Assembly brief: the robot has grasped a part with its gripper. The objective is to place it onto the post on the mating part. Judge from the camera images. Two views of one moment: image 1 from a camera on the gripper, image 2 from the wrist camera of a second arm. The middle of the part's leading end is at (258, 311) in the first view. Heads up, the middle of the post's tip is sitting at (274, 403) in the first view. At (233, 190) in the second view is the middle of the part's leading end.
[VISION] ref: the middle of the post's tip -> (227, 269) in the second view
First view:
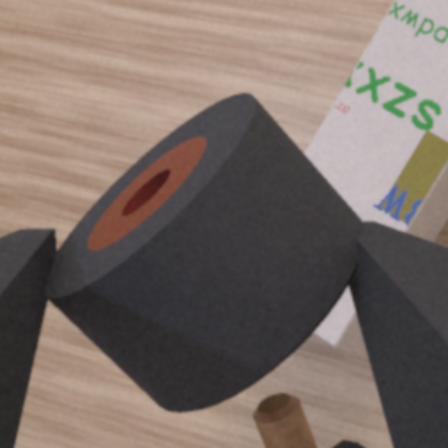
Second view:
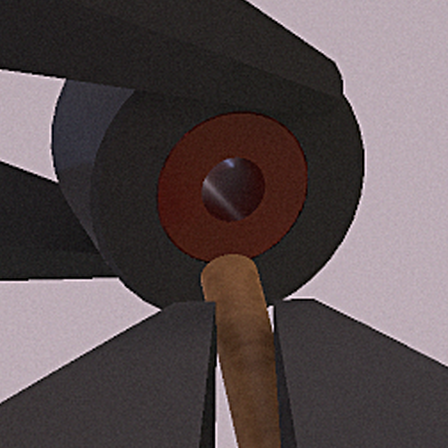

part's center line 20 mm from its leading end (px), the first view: (148, 195)
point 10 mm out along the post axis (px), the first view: (247, 334)
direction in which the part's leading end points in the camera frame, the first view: [0.65, 0.68, 0.33]
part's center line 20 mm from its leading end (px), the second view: (181, 136)
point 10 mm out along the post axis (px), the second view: (213, 209)
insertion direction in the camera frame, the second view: [0.17, 0.74, -0.65]
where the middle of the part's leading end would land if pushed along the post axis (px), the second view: (251, 259)
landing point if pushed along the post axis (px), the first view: (288, 390)

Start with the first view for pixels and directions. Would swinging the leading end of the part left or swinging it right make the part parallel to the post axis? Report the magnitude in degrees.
left, 21°

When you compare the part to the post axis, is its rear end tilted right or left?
left

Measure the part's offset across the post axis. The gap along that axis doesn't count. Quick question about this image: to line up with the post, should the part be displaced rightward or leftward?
It should be displaced leftward.

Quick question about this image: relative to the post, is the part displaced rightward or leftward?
It's displaced rightward.

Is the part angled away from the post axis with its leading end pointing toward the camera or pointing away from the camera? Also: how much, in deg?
0°

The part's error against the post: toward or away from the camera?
Away

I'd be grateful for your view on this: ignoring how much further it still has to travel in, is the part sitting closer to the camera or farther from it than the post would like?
farther

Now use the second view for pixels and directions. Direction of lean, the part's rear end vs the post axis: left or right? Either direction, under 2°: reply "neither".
left

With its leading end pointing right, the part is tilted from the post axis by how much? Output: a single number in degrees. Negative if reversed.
13
